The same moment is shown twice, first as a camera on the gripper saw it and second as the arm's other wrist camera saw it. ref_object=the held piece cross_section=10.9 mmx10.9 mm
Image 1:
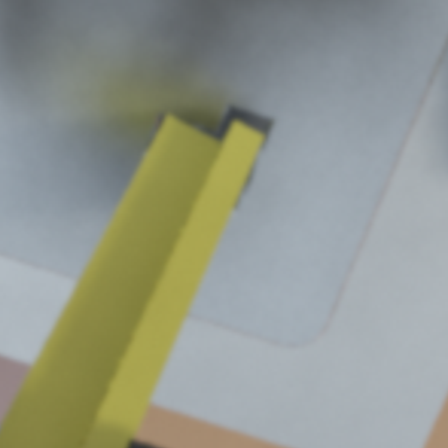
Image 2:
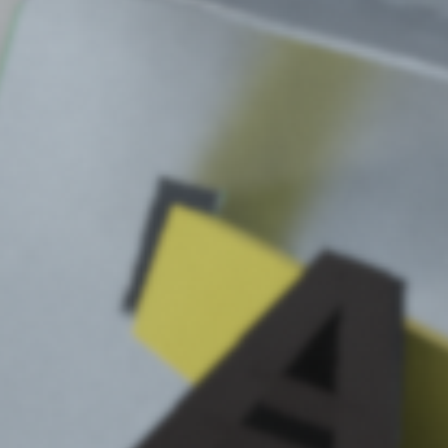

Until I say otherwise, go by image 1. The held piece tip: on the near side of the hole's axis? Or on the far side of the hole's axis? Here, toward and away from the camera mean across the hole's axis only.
Near side
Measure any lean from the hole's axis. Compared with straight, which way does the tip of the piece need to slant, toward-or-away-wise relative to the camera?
Away from the camera
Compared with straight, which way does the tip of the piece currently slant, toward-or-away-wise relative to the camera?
Toward the camera
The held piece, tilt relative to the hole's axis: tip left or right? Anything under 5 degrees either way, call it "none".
Right
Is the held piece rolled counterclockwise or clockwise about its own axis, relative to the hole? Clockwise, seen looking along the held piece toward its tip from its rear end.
Clockwise
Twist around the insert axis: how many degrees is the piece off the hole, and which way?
5°, clockwise
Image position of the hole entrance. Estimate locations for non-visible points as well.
(203, 150)
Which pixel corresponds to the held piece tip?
(204, 146)
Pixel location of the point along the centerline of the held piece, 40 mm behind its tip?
(89, 381)
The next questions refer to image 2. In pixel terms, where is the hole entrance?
(211, 264)
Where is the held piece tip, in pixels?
(211, 286)
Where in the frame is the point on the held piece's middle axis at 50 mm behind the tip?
(418, 416)
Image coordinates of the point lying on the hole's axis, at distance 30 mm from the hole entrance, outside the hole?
(197, 436)
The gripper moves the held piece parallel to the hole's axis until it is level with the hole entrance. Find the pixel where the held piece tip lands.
(212, 278)
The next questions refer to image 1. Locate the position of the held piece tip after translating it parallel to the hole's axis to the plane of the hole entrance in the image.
(203, 140)
